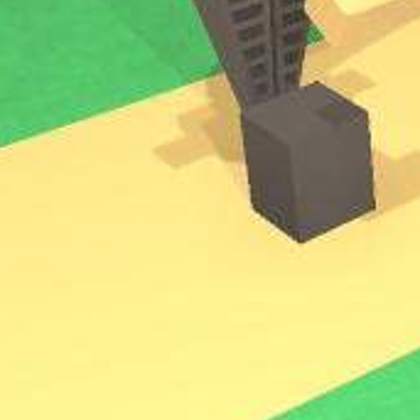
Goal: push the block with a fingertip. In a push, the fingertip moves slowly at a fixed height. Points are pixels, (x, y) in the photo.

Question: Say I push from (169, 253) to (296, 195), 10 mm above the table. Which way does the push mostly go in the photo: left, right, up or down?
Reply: right

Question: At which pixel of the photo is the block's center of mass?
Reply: (309, 161)

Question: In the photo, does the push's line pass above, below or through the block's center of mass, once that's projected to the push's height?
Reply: Through it

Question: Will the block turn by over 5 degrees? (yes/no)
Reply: no
